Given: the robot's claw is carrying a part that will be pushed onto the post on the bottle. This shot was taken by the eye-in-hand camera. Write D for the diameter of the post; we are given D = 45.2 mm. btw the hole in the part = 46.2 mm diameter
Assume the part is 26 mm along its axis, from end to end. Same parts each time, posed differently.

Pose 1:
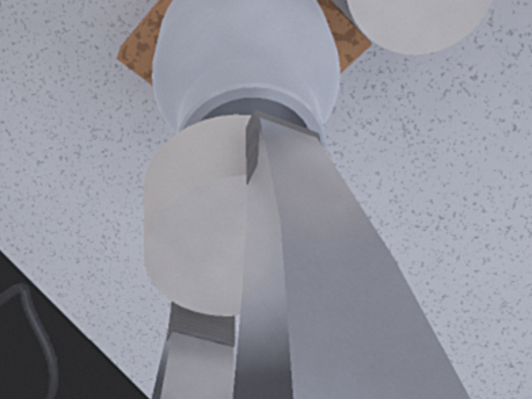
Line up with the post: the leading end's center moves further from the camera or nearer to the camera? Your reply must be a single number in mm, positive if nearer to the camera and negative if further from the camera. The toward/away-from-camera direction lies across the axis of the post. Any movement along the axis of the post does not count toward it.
4.2

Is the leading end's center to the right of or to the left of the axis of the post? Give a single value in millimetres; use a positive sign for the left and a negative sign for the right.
6.2

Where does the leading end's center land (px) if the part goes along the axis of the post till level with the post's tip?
(231, 165)

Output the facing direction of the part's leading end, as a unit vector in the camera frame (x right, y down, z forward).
[-0.13, -0.63, 0.77]

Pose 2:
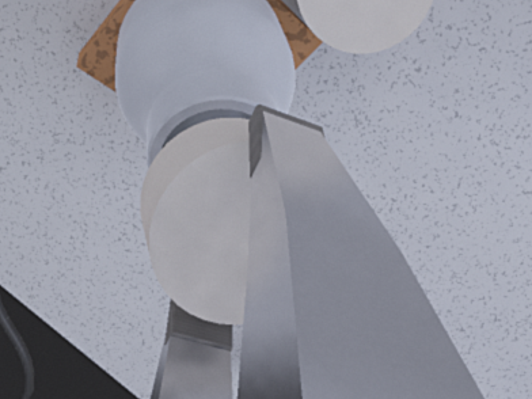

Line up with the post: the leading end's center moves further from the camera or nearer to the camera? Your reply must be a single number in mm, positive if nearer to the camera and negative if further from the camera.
0.4

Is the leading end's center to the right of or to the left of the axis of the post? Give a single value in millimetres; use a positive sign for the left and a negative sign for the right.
-0.1

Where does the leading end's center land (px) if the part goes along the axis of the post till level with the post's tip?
(219, 160)

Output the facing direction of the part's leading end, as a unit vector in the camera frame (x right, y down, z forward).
[-0.24, -0.32, 0.92]

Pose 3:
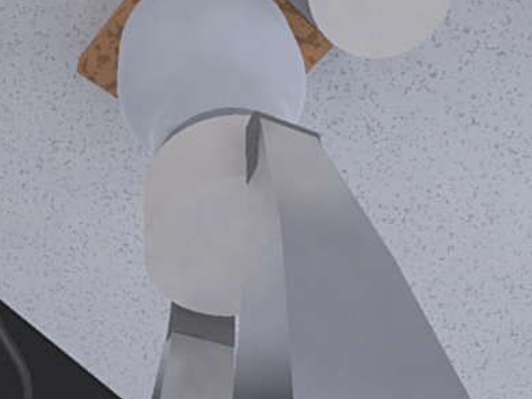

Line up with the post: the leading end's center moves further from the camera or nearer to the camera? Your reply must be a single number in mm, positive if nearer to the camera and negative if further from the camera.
0.0

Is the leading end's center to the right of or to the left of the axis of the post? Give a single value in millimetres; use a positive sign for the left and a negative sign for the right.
-0.2

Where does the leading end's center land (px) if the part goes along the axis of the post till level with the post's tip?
(228, 170)

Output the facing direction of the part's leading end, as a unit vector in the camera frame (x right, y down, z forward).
[-0.13, -0.63, 0.77]

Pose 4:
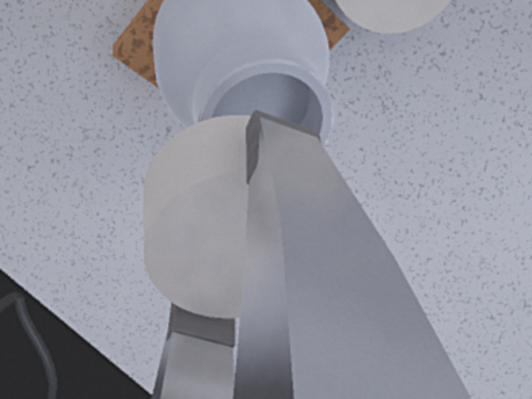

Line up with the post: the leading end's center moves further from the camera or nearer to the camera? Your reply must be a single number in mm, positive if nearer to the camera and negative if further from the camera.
0.5

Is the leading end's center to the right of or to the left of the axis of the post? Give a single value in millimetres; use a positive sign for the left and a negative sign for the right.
16.4

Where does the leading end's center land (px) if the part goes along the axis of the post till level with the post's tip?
(219, 143)

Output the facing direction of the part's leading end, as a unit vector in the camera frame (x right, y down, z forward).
[-0.14, -0.59, 0.80]

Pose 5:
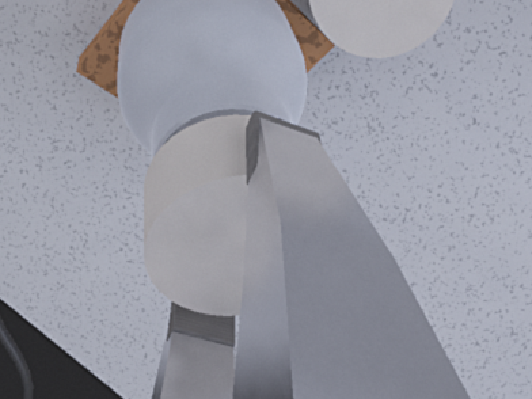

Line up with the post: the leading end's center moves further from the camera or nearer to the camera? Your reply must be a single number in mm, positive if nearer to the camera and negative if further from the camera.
0.0

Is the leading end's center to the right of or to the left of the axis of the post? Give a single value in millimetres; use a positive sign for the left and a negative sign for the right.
0.0

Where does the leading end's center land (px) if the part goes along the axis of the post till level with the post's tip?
(228, 171)

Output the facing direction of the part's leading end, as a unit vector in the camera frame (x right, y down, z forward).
[-0.13, -0.63, 0.77]

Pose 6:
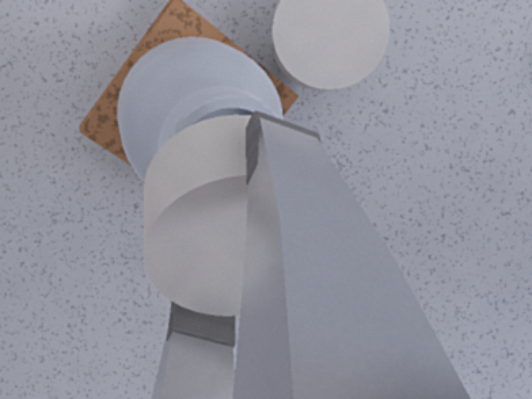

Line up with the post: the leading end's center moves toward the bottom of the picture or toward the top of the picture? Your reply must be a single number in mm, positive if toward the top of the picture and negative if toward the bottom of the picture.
-2.4

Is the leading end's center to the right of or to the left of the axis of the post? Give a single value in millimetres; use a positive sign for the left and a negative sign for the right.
7.2

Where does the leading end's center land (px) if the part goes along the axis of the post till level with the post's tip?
(209, 156)

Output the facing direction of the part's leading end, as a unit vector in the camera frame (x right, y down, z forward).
[-0.13, -0.63, 0.77]
